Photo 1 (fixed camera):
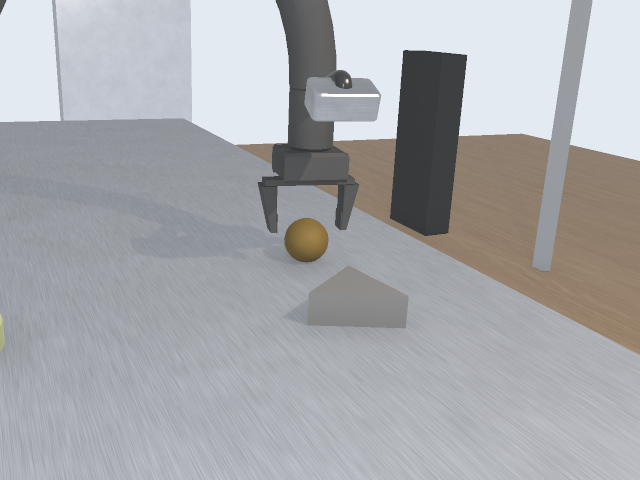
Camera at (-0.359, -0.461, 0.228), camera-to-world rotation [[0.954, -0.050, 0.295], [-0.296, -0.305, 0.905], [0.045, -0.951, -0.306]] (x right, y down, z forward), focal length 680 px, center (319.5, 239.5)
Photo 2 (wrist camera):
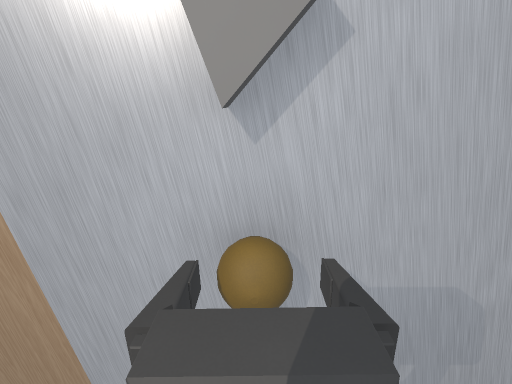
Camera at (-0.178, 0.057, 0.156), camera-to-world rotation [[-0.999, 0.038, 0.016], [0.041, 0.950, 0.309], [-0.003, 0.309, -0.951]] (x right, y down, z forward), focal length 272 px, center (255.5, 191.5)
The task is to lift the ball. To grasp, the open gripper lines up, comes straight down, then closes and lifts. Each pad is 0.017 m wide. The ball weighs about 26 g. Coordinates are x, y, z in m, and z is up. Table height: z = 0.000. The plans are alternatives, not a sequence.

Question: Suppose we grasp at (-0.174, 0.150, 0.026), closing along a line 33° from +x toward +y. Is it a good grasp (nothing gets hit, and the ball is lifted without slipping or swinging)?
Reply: Yes.

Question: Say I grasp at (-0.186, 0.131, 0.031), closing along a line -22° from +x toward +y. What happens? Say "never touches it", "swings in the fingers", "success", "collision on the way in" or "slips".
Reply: slips

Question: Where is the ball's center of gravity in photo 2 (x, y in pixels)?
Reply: (254, 274)
